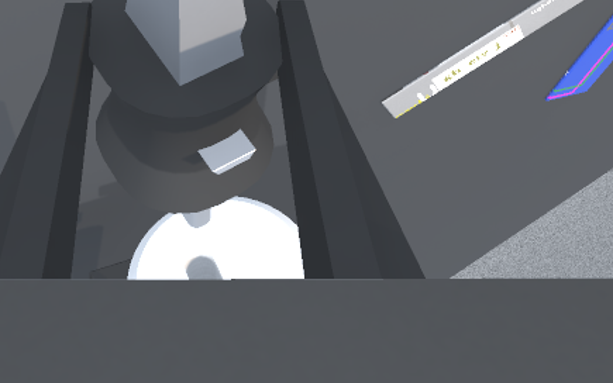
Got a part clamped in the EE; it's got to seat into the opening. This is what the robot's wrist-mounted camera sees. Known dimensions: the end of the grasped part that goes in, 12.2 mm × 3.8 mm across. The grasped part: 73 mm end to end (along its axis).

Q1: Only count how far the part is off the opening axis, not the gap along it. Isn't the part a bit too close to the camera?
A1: No

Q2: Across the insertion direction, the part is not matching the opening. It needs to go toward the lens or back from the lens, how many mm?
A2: Toward the lens, 5.8 mm.

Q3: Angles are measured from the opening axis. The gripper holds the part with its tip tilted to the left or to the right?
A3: The tip is tilted to the left.

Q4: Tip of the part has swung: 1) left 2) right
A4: 1

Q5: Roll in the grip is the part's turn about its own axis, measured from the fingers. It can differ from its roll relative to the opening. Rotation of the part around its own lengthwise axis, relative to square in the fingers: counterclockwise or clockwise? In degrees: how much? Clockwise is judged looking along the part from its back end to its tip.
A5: counterclockwise, 30.1 degrees

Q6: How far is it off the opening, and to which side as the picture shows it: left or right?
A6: 1.4 mm to the left

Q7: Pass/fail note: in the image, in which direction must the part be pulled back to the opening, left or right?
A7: Right

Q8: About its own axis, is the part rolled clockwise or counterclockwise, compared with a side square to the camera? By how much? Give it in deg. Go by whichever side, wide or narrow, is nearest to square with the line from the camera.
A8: counterclockwise, 30.2 degrees

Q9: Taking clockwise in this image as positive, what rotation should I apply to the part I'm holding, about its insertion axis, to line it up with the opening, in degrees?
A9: +8.4°

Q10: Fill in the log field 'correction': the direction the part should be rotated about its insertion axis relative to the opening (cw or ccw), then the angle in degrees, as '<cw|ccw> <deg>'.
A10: cw 8.4

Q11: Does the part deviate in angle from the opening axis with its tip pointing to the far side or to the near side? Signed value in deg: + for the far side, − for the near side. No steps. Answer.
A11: 1.0

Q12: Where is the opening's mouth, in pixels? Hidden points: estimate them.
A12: (210,287)

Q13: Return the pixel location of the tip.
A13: (184,197)

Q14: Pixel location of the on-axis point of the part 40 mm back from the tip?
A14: (183,41)

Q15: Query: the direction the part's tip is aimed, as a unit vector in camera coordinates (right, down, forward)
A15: [0.02, 0.66, 0.75]

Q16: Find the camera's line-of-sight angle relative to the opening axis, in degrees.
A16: 25.1 degrees

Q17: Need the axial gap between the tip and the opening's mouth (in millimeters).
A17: 21.7 mm

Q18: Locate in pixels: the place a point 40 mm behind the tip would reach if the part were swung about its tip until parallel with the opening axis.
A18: (153,42)

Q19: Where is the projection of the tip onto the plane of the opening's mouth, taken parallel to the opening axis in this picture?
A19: (196,259)

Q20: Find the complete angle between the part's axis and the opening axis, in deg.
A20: 5.6 degrees
